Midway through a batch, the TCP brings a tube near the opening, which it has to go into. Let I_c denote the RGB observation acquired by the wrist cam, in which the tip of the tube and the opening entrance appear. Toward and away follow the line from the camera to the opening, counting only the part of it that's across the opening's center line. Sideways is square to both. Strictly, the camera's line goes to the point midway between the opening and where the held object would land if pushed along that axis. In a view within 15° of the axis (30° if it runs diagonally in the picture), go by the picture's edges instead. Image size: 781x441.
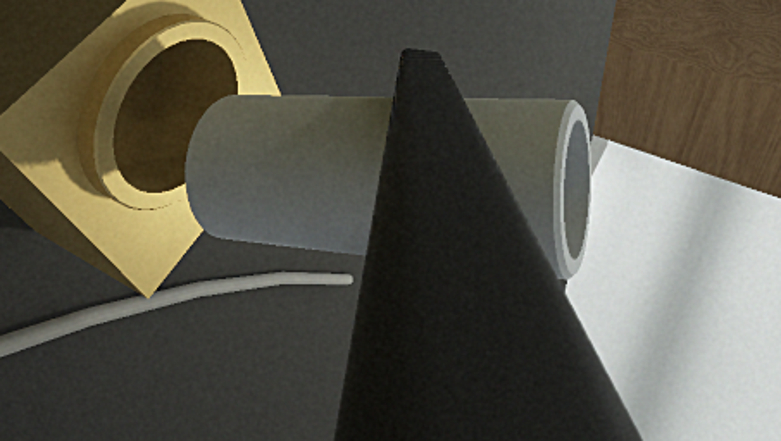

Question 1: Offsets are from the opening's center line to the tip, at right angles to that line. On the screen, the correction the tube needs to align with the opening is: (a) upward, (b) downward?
(a) upward
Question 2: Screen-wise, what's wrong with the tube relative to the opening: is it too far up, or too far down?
It's too far down on the screen.
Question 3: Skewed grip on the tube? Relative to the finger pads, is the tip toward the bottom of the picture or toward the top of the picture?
Down
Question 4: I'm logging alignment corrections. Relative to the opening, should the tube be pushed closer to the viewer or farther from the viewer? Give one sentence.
It should be pushed closer to the viewer.
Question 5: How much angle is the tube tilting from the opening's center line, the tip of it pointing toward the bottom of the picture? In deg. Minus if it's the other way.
17
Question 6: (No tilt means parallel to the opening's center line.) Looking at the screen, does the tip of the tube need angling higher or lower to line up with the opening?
Higher
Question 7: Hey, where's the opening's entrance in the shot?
[181, 116]
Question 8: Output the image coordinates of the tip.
[234, 165]
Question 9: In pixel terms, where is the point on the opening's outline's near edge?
[127, 90]
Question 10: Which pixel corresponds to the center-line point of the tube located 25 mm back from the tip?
[345, 173]
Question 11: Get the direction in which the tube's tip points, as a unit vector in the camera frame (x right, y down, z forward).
[-0.91, 0.00, 0.40]
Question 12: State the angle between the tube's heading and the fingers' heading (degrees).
68
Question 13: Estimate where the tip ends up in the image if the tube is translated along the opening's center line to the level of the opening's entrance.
[181, 141]
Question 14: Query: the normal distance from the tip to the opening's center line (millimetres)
6
